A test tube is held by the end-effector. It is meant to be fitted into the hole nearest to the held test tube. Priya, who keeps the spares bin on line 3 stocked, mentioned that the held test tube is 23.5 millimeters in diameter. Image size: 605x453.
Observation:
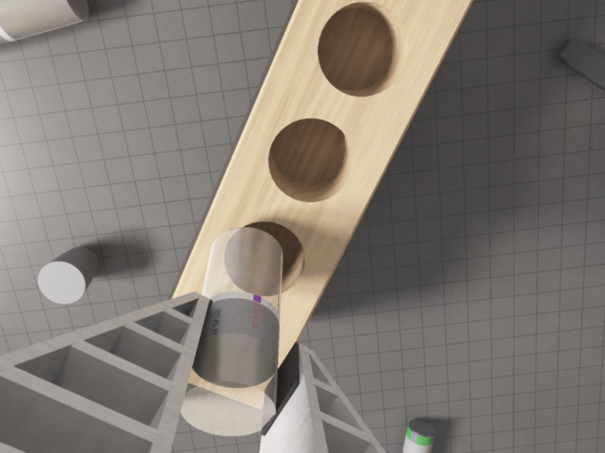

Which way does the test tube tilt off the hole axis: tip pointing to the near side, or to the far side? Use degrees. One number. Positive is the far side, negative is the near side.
-20

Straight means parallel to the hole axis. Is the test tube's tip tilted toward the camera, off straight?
Yes.

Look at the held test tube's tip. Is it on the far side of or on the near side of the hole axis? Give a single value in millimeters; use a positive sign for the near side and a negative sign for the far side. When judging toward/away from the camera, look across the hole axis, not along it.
3

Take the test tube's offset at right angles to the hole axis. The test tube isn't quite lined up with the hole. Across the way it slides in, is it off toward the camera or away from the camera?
toward

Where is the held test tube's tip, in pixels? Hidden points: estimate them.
(247, 253)

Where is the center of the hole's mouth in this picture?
(264, 259)

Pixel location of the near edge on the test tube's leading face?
(251, 228)

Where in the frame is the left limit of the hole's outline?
(224, 253)

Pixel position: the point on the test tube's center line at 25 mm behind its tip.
(240, 309)

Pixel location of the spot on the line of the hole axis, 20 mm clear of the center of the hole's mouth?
(261, 284)

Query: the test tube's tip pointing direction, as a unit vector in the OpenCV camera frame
[0.00, -0.63, 0.78]

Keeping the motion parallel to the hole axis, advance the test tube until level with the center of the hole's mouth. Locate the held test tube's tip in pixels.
(248, 249)

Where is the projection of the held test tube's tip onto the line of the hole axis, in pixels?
(264, 264)
